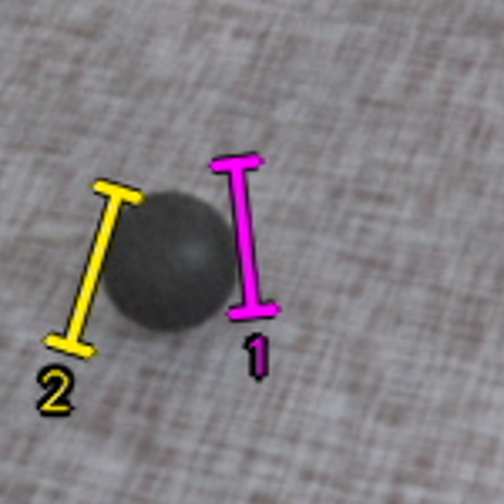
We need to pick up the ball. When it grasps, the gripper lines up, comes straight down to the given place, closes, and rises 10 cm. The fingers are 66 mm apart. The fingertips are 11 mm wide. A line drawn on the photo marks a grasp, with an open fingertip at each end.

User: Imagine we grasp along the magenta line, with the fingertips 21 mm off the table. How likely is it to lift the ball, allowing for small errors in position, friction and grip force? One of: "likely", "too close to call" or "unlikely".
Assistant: unlikely
